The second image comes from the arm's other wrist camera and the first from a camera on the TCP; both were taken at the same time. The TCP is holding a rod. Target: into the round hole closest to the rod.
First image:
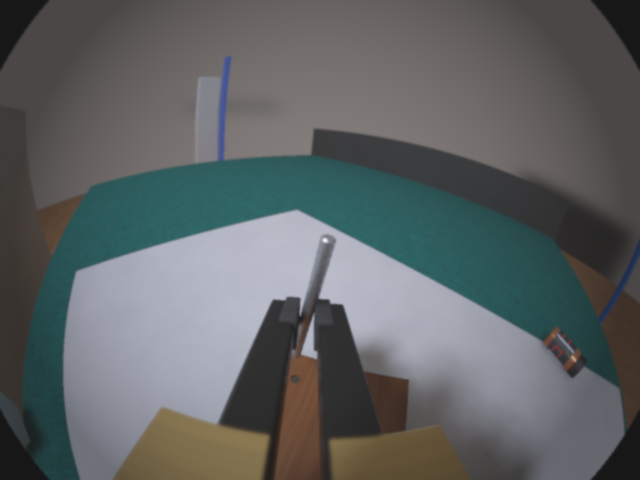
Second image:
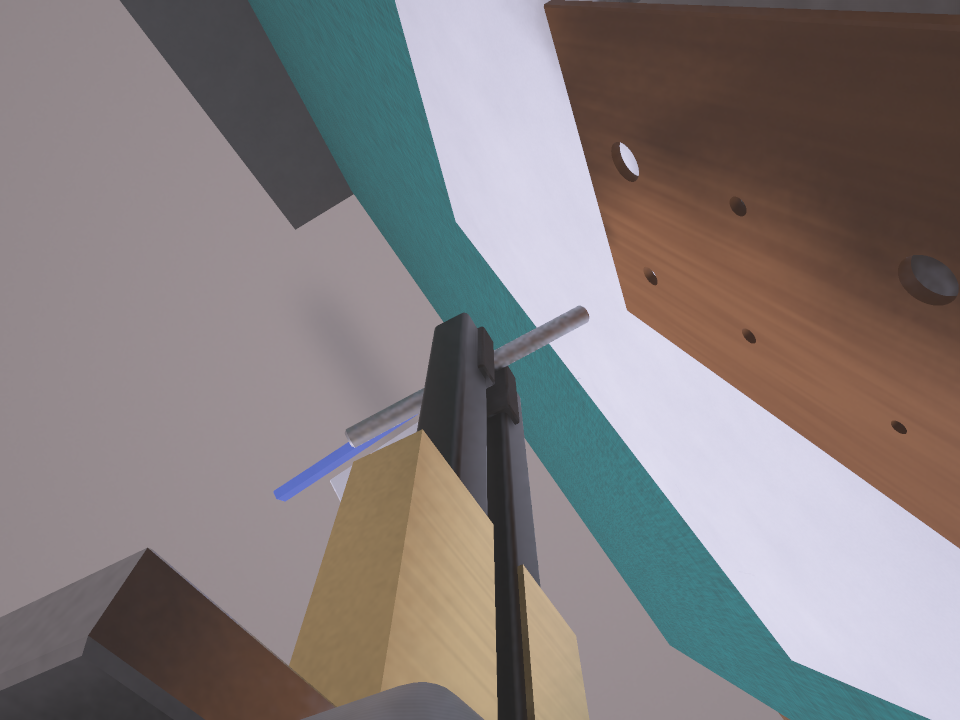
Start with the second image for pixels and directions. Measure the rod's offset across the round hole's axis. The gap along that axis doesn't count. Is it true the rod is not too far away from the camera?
No
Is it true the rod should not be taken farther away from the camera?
Yes
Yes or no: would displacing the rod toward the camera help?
Yes
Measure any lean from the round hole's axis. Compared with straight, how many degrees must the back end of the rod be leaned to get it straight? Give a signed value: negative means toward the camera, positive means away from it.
+4°
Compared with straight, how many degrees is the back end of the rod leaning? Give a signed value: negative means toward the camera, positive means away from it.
-4°
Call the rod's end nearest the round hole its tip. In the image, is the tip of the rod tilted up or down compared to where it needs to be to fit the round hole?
down
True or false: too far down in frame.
False
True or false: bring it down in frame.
True
